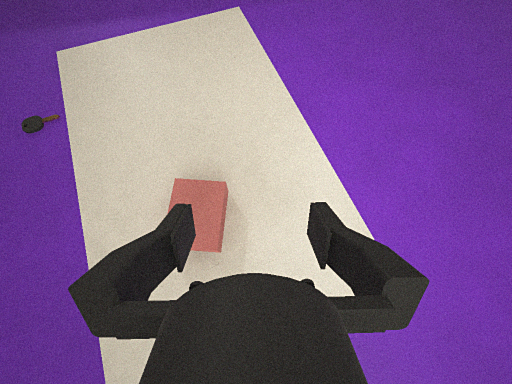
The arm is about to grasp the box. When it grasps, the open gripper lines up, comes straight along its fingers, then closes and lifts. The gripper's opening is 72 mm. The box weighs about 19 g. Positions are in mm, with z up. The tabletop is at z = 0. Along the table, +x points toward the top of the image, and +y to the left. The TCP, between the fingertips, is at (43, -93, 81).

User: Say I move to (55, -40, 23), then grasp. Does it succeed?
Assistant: Yes.
